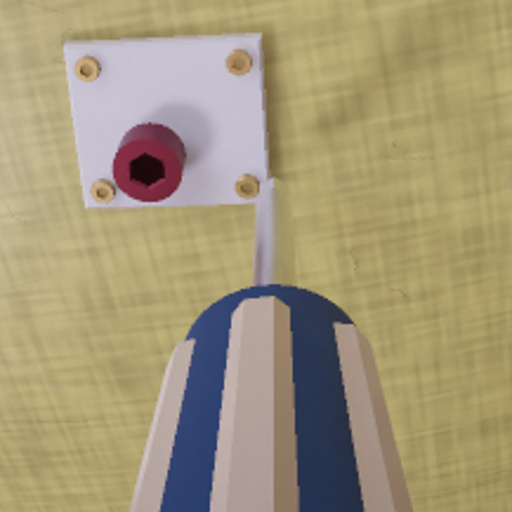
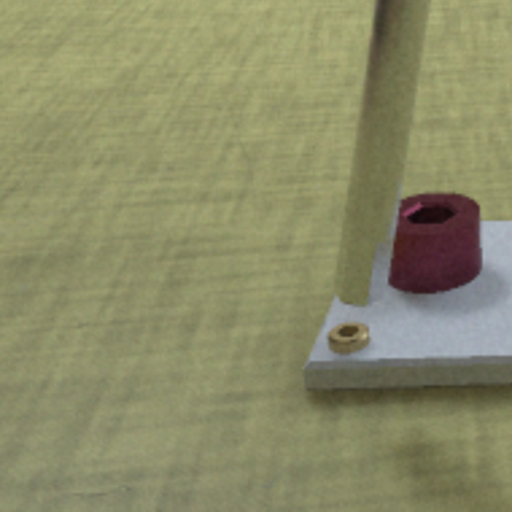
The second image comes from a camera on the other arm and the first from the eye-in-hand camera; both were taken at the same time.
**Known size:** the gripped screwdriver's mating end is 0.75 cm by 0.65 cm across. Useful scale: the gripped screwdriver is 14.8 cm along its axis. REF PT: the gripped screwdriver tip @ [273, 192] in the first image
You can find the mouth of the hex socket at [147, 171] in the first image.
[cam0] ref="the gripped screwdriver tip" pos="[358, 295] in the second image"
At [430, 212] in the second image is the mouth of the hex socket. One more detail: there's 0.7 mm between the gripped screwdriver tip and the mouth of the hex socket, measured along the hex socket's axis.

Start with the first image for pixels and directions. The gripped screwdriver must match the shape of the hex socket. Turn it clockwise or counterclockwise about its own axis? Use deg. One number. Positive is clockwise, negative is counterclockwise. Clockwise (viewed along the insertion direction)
-3
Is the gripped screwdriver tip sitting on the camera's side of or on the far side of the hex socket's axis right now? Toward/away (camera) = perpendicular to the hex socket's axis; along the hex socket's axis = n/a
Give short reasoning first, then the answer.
The first image: tip at [273, 192], hex socket at [147, 171]
The second image: tip at [358, 295], hex socket at [430, 212]
Let g be the gap along the axis, d the offset away from the first image's camera, and s the offset to the right in the first image
s ≈ 29.2 mm
In the first image it looks -3.3 mm out along the axis: 0.45 g + 0.88 d - 0.15 s = -3.3
In the second image it looks -10.5 mm out along the axis: 0.91 g + 0.14 d - 0.39 s = -10.5
Solving: g = 0.9 mm, d = 0.8 mm
Answer: far side
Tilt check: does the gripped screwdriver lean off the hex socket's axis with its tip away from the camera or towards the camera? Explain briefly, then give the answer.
If it were straight, the gripped screwdriver would be seen about 27° from end-on
It's seen about 16° from end-on
Its tail end leans 27 - 16 = 11° towards the camera, so its tip points away from the camera
Answer: away
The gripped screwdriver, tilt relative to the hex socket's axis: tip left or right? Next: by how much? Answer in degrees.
2° right
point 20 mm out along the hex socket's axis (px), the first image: [135, 212]
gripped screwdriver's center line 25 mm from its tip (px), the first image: [273, 226]
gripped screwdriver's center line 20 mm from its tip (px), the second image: [378, 164]
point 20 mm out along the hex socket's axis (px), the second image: [425, 97]
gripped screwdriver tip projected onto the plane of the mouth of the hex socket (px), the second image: [359, 300]
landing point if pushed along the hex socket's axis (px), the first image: [273, 190]
